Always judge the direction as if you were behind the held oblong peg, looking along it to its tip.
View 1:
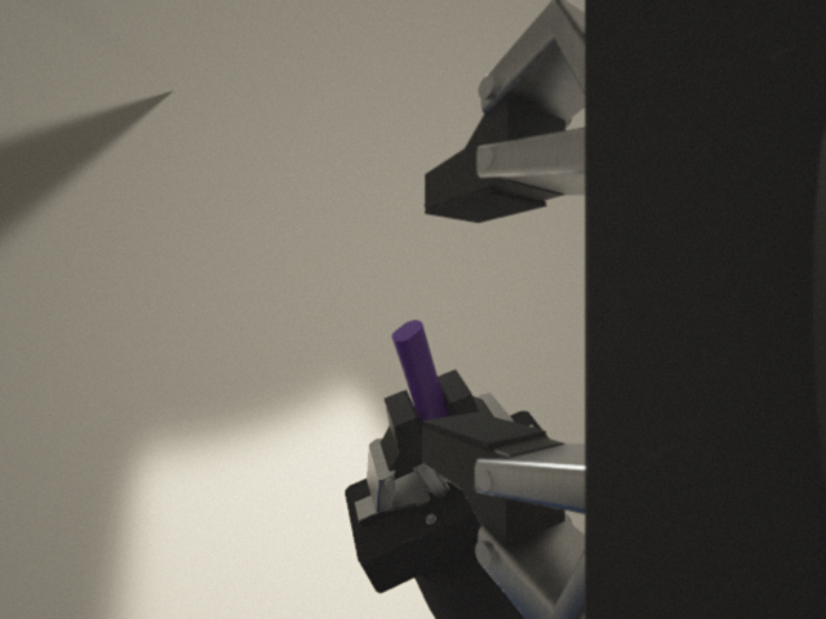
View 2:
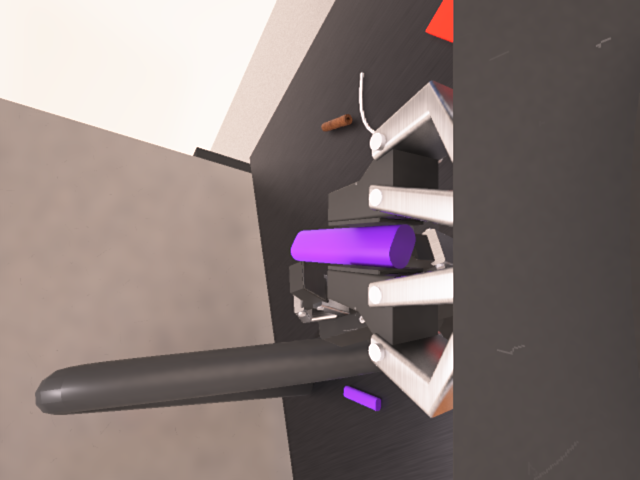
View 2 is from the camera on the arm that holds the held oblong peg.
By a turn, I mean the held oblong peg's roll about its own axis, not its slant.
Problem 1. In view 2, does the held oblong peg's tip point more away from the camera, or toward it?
away
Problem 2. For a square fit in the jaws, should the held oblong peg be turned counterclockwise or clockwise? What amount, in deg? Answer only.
counterclockwise, 27.3 degrees
